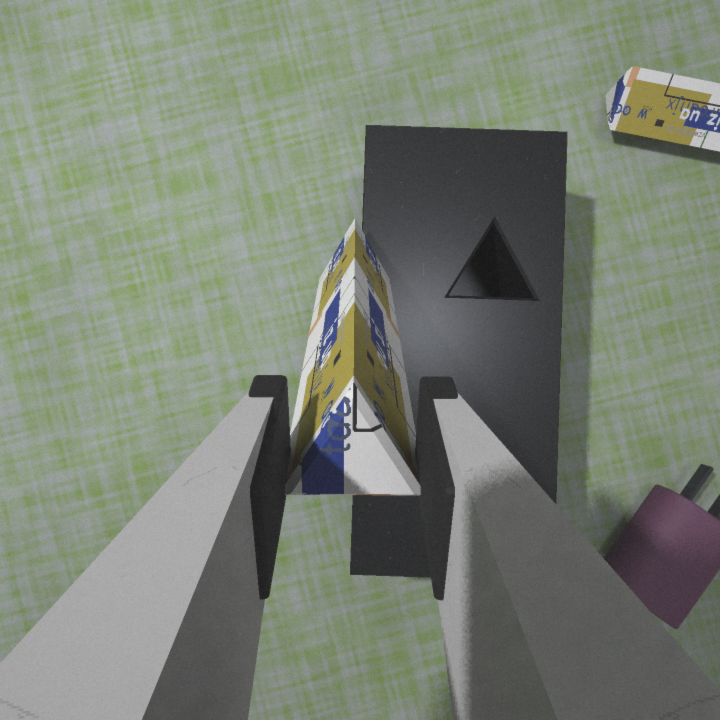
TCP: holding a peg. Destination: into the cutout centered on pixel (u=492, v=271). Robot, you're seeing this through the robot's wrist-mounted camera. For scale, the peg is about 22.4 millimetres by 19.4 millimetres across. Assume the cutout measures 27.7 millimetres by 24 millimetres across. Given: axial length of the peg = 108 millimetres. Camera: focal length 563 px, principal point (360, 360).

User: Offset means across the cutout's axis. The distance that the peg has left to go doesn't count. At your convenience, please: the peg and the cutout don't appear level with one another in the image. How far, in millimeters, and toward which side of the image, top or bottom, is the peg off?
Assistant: Toward the top, 4 mm
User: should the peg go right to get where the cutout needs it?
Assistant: yes
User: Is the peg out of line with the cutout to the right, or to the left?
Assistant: left
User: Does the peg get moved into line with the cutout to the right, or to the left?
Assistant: right
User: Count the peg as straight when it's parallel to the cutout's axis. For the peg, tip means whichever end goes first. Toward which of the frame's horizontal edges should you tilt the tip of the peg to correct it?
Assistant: Toward the bottom edge
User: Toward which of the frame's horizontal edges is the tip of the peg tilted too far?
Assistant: Toward the top edge
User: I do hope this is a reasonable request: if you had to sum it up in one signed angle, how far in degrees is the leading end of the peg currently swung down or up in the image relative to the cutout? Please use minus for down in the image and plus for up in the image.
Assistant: +27°
